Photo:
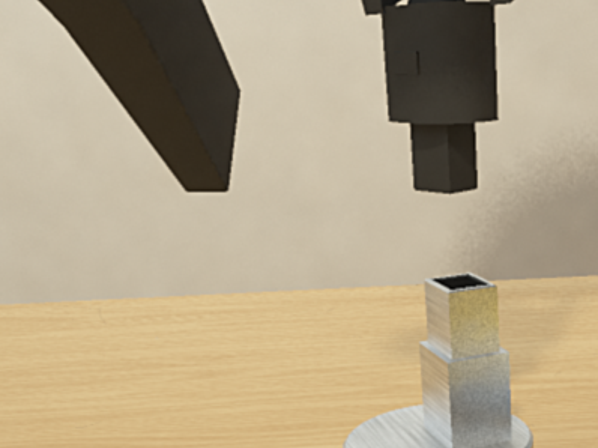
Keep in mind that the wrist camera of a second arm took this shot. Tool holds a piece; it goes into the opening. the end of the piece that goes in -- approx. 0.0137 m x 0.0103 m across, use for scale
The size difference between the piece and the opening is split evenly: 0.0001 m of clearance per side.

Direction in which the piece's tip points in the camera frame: [0.03, 0.95, 0.32]
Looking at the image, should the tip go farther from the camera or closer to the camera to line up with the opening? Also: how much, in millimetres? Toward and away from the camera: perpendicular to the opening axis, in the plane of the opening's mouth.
2.4 mm farther
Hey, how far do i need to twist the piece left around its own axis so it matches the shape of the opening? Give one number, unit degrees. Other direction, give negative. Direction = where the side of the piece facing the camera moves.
22
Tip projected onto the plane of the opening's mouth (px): (450, 284)
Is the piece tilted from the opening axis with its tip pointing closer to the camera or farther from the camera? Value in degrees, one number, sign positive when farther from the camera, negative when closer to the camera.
0
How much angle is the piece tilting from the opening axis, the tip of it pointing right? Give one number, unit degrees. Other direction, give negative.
0
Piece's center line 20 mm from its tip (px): (441, 111)
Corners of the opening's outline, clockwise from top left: (432, 279), (467, 274), (488, 284), (452, 289)
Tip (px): (445, 190)
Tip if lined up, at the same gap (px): (455, 188)
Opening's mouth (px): (460, 281)
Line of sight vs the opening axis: 76°
